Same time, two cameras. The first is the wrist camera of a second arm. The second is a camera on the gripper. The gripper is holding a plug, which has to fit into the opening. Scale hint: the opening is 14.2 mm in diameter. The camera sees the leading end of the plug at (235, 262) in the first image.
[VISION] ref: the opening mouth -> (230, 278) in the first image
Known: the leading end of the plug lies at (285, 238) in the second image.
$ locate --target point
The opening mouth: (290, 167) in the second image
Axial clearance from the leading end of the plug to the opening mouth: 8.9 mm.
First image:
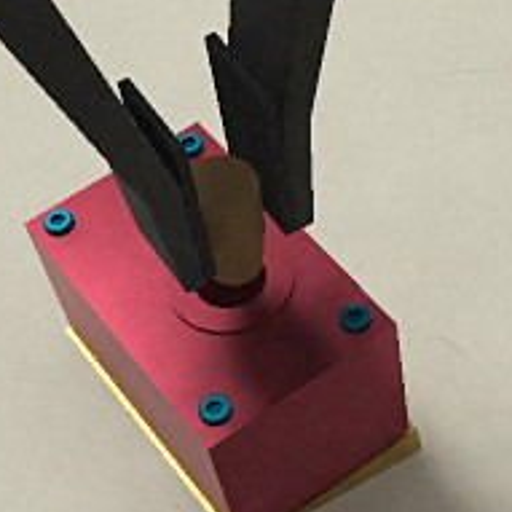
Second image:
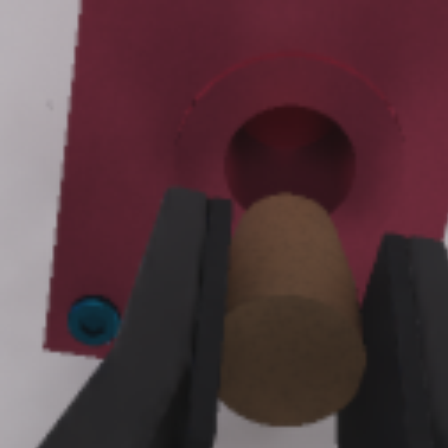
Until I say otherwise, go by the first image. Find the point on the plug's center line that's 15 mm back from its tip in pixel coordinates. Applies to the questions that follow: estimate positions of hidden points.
(223, 213)

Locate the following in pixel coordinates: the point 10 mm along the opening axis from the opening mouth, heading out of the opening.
(221, 246)

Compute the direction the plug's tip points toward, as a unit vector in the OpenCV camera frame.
[0.06, 0.52, 0.85]

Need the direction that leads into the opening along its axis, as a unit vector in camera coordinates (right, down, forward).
[0.10, 0.56, 0.82]

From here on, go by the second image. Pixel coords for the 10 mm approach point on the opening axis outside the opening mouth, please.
(291, 207)

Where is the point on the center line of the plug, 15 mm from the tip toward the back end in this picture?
(284, 319)

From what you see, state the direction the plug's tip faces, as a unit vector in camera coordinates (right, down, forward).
[0.02, -0.56, 0.83]

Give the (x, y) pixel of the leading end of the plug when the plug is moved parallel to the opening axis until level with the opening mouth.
(284, 202)

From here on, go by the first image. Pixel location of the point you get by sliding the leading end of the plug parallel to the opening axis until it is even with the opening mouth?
(242, 291)

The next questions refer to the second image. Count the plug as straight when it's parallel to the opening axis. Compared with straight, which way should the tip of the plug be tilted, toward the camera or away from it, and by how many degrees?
Away from the camera, 4°

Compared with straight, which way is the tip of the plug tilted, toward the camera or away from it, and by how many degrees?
Toward the camera, 4°

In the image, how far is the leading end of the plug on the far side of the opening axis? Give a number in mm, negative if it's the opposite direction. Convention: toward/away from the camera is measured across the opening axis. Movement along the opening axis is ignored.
4.0

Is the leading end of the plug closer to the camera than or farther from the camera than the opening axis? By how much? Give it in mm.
4.0 mm farther

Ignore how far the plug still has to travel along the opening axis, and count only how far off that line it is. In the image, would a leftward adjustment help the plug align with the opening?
No

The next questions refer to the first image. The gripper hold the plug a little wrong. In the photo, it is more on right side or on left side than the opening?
Right side

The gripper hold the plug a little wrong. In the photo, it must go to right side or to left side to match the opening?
Left side

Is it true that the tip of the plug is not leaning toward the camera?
Yes

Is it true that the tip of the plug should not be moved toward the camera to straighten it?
No
